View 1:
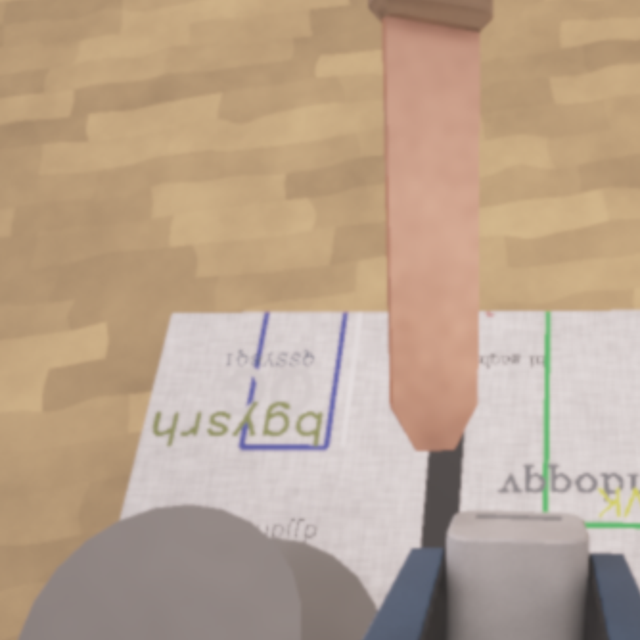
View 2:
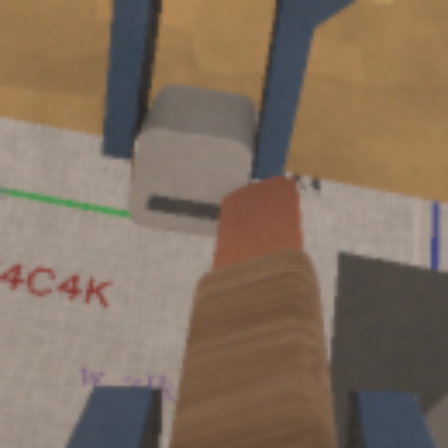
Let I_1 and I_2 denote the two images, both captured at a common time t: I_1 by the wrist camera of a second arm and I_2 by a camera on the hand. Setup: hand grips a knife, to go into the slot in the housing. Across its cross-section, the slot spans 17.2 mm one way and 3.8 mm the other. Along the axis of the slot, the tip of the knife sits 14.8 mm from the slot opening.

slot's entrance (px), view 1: (519, 517)
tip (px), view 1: (435, 450)
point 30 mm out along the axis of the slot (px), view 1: (524, 365)
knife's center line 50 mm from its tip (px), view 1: (432, 153)
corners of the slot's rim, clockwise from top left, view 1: (476, 514), (562, 516), (563, 520), (475, 518)
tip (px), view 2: (260, 183)
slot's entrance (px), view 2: (185, 207)
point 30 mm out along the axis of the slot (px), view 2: (172, 254)
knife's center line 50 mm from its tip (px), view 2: (258, 252)
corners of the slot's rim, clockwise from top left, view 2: (147, 194), (225, 205), (222, 221), (145, 210)
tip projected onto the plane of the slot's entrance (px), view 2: (262, 163)
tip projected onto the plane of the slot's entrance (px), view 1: (433, 531)
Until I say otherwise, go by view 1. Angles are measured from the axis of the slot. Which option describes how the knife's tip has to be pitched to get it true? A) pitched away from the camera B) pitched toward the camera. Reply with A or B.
B
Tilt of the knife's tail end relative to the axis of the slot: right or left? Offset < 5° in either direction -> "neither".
neither
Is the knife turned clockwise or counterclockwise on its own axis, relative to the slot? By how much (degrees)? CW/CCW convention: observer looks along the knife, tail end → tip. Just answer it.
counterclockwise, 24.9°
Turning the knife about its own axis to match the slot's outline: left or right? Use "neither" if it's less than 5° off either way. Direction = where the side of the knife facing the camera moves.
left
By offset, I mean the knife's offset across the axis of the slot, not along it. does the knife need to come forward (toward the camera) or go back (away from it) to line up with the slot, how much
back, 12.1 mm
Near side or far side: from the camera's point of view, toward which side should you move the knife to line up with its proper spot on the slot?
Far side
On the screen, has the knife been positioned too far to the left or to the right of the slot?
It has been positioned too far to the left.
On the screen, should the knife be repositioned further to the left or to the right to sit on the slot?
It should be repositioned further to the right.
